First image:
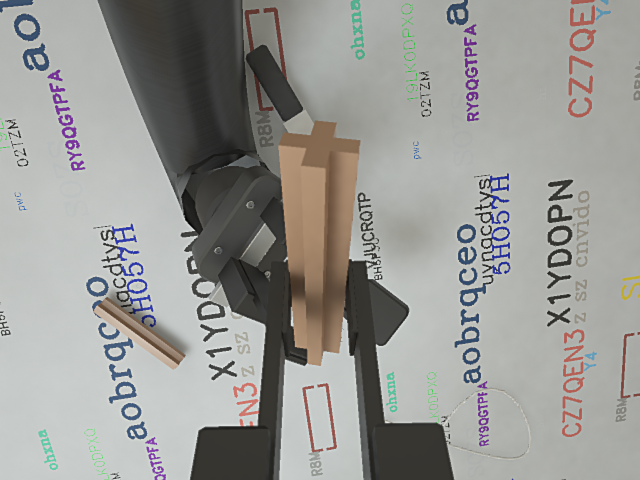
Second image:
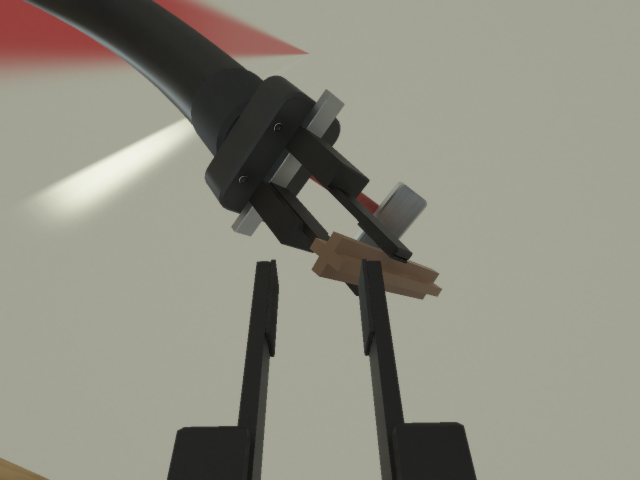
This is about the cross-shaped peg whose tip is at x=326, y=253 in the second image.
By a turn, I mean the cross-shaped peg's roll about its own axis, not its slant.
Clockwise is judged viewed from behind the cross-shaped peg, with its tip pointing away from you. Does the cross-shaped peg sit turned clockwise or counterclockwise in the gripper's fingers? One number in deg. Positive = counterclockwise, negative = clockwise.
-10
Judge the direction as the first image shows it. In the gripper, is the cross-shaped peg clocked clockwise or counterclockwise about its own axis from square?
Clockwise
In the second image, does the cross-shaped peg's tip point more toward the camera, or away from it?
Toward
